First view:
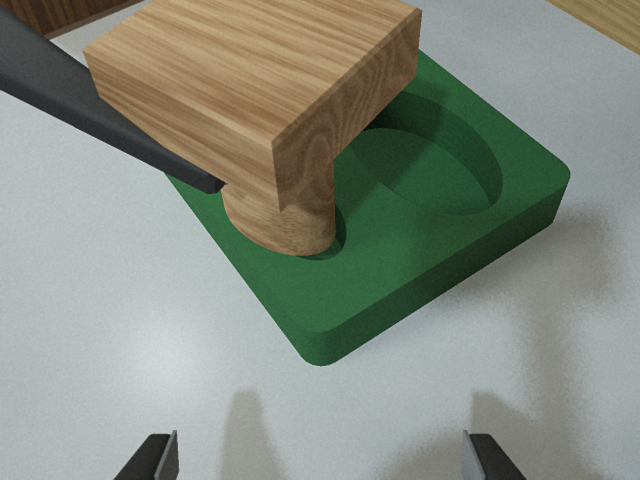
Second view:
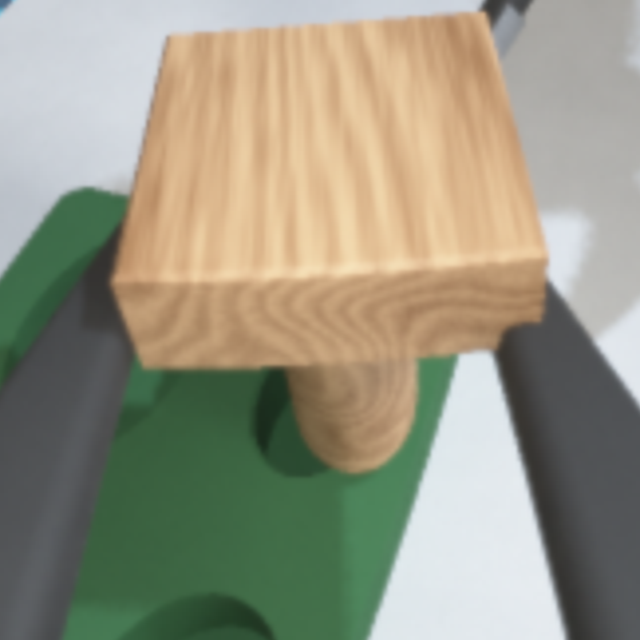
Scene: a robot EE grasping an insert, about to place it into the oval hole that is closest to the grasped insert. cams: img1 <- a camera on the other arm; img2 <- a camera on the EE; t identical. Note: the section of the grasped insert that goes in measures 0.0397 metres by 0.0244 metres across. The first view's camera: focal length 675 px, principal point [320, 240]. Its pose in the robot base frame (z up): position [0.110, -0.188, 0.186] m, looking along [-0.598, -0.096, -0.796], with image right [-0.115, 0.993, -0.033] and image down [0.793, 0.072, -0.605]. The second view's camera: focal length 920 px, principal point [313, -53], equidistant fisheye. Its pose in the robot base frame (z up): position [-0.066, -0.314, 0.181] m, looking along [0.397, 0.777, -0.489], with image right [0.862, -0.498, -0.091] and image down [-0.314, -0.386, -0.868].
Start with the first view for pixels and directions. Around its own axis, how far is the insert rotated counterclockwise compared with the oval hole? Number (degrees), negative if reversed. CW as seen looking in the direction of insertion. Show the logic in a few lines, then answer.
Across its tip, its midline runs from [231, 188] to [329, 245]
Matched to the oval hole, that would run from [246, 178] to [314, 257]
So it's rolled about 19° counterclockwise
Final answer: 19
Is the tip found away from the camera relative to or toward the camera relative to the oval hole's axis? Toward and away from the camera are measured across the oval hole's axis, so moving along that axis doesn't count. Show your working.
The first view: tip at [278, 216], oval hole at [298, 212]
The second view: tip at [354, 386], oval hole at [320, 390]
Let g be the gap along the axis, d the offset away from the first view's camera, and s the offset to the right in the first view
s ≈ -6.2 mm
In the first view it looks -0.5 mm out along the axis: 0.64 g + 0.77 d + 0.02 s = -0.5
In the second view it looks -0.3 mm out along the axis: 0.55 g - 0.49 d + 0.68 s = -0.3
Solving: g = 3.8 mm, d = -3.7 mm
Final answer: Toward
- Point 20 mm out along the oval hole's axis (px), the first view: [294, 169]
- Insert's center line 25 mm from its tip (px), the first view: [271, 159]
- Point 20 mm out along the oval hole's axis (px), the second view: [311, 332]
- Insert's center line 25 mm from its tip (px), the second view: [345, 310]
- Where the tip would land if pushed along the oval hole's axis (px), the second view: [355, 396]
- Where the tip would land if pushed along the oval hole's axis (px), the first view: [279, 223]
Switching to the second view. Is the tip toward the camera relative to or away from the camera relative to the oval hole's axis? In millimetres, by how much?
Toward, 2.6 mm
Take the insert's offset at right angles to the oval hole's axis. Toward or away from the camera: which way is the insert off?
Toward the camera
